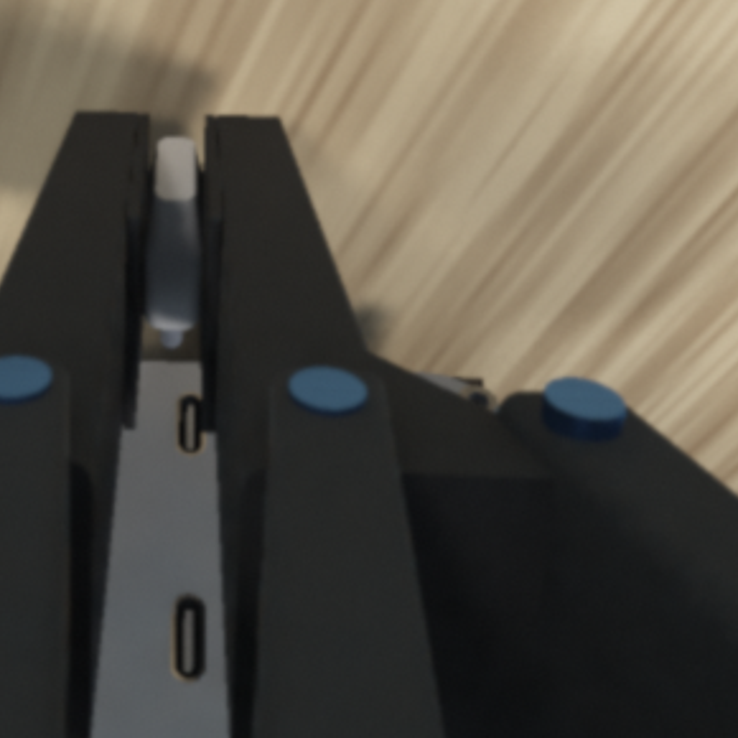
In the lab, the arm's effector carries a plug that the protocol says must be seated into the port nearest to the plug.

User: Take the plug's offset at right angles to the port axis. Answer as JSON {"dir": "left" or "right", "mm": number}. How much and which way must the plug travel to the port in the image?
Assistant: {"dir": "right", "mm": 2.8}
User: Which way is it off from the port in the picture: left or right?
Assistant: Left
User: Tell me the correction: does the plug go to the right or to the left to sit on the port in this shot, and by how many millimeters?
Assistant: To the right, 2.8 millimeters
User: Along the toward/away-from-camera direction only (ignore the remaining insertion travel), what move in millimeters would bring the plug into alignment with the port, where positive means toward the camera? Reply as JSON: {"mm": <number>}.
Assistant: {"mm": 1.8}
